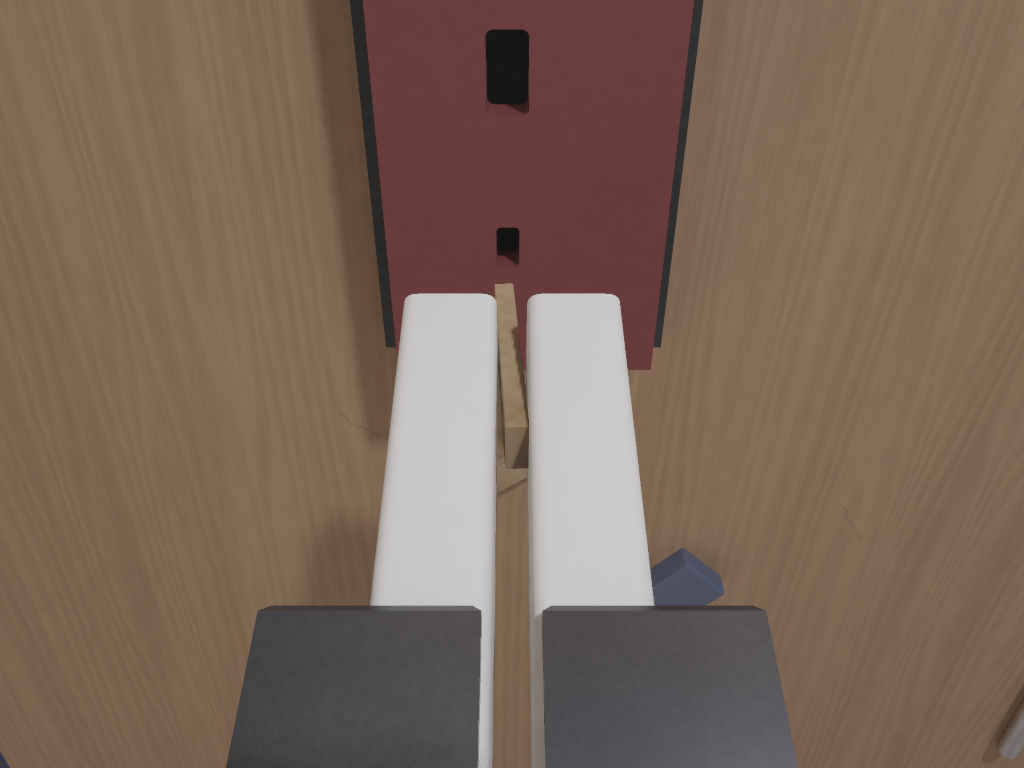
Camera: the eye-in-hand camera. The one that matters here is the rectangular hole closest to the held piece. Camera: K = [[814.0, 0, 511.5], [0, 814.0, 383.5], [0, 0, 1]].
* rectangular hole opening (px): (507, 247)
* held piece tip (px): (503, 302)
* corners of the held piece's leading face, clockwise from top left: (494, 284), (513, 283), (513, 319), (494, 320)
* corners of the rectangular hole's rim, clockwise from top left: (496, 227), (519, 227), (519, 267), (496, 267)
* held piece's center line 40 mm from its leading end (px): (517, 447)
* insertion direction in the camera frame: [0.00, -0.57, 0.82]
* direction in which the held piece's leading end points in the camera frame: [-0.05, -0.57, 0.82]
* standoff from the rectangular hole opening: 16 mm
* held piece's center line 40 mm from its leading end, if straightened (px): (501, 447)
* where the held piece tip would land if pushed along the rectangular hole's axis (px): (504, 261)

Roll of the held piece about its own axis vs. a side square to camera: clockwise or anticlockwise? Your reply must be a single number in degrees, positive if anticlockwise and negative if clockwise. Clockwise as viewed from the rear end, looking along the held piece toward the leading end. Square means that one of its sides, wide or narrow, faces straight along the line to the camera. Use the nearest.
-4

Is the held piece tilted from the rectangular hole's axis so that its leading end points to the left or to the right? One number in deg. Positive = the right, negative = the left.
-3

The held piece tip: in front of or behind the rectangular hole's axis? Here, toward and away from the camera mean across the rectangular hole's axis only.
behind

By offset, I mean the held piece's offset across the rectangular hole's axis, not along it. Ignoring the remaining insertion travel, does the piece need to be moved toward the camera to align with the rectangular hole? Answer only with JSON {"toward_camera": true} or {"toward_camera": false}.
{"toward_camera": true}

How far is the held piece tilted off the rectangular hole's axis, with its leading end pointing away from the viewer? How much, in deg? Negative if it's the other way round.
0

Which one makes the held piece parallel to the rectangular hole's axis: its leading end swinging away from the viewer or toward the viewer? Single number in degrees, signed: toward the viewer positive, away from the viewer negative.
0

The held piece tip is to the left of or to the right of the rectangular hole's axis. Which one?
left

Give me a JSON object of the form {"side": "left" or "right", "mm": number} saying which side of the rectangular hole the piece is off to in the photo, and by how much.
{"side": "left", "mm": 1}
